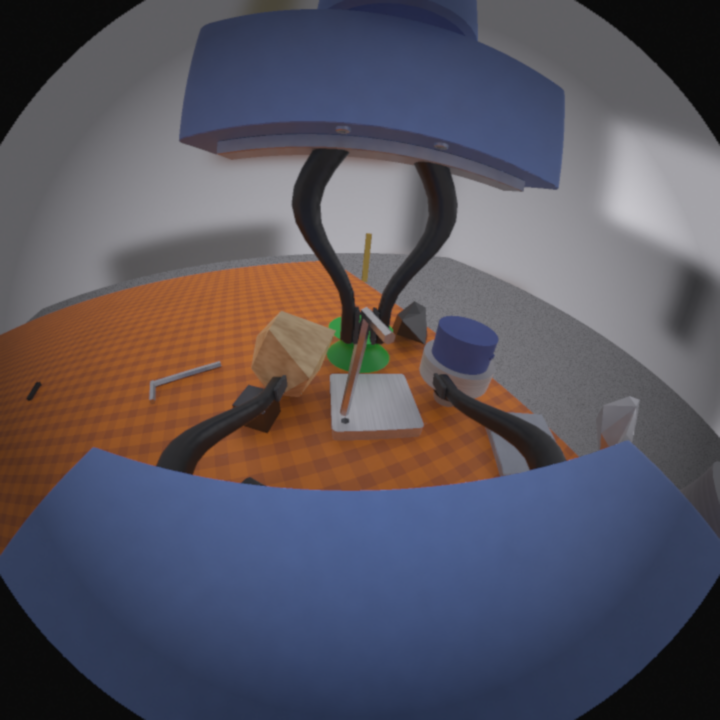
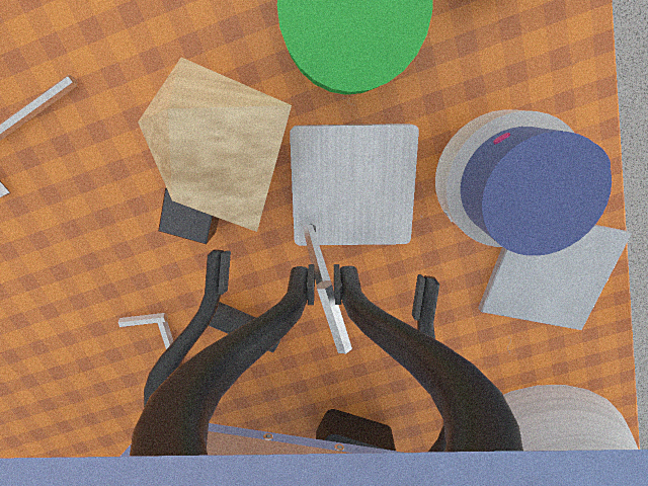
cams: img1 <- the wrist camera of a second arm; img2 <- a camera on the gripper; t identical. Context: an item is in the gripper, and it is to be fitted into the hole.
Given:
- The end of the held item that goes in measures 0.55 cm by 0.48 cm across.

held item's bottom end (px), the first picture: (344, 413)
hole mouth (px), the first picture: (345, 420)
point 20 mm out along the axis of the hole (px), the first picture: (347, 395)
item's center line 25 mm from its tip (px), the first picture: (351, 380)
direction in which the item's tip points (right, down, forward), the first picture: [-0.20, 0.83, 0.52]
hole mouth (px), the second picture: (310, 229)
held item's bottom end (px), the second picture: (308, 228)
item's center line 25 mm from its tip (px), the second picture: (313, 248)
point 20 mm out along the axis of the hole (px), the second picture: (309, 244)
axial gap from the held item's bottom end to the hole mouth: 5 mm
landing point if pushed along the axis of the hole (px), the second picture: (308, 225)
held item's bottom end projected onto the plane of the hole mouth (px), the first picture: (343, 418)
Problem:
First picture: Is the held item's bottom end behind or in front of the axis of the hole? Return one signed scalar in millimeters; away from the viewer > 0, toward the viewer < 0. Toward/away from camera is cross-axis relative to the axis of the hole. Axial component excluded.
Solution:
1
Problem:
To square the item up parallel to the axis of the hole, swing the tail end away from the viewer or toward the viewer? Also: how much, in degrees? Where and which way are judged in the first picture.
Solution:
1 degree toward
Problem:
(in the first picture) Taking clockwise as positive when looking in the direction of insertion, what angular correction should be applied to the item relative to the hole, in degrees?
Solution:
15°
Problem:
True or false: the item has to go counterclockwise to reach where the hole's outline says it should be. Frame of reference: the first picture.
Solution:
False.
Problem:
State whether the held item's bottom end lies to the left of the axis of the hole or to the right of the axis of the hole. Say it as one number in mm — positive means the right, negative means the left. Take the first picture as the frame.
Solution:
-1
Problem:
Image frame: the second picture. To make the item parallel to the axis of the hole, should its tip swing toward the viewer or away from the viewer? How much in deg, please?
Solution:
1 degree toward
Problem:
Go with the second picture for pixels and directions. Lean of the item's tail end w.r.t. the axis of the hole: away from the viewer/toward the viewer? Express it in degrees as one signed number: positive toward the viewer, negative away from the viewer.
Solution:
1
